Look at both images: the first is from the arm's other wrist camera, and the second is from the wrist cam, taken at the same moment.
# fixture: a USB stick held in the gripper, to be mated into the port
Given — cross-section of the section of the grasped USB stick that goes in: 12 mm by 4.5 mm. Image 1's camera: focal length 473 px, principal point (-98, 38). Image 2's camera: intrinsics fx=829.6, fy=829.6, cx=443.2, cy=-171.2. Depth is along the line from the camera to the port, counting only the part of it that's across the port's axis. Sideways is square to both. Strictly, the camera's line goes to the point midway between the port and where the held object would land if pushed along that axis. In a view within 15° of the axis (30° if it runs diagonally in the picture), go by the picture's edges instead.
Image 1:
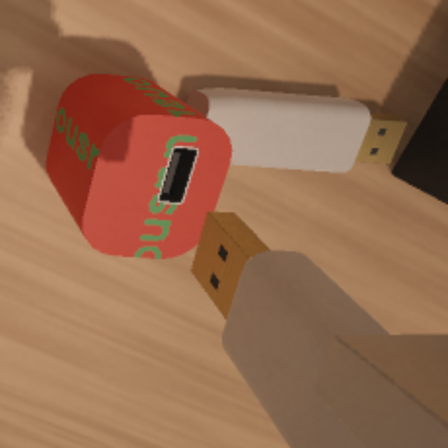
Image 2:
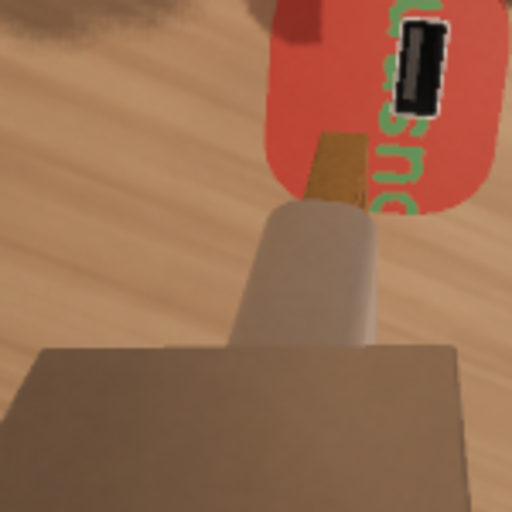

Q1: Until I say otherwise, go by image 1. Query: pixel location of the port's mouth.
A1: (177, 175)

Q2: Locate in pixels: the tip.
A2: (211, 241)

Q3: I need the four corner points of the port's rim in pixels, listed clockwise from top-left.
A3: (173, 147), (197, 149), (181, 202), (158, 201)

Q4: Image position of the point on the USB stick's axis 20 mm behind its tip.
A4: (307, 356)

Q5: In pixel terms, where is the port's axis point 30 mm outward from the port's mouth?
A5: (299, 288)

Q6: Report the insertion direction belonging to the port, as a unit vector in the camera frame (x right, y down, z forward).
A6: [-0.04, -0.27, 0.96]

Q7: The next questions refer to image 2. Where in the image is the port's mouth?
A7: (420, 68)

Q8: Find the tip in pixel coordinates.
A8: (344, 185)

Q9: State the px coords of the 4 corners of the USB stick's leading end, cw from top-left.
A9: (320, 129), (369, 132), (367, 238), (320, 235)

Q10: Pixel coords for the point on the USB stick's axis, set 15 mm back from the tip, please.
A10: (315, 324)

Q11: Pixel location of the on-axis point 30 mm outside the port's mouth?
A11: (422, 266)

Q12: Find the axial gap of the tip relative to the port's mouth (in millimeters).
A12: 21 mm

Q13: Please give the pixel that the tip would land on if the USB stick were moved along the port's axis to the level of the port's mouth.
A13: (359, 63)

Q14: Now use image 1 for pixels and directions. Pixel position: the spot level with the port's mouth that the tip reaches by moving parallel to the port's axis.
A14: (144, 172)

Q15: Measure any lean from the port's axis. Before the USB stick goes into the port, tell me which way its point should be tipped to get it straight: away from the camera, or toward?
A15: Toward

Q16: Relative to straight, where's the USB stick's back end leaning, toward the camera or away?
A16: It's leaning toward the camera.

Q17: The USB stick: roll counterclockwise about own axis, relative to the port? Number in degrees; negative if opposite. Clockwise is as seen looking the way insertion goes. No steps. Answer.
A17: 4

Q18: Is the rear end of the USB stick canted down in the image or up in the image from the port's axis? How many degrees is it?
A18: Down, 4 degrees

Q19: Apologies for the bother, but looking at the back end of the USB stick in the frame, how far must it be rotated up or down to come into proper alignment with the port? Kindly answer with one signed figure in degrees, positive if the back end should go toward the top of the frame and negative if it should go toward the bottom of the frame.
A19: +4°

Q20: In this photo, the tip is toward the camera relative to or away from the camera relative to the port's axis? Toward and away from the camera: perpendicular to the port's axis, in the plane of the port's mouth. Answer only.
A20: Toward

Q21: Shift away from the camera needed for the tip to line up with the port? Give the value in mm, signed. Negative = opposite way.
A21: 6

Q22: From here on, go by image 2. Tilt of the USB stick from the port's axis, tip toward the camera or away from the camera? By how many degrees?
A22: Toward, 2 degrees

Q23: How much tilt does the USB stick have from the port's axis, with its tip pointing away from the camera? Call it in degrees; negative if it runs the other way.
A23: -2
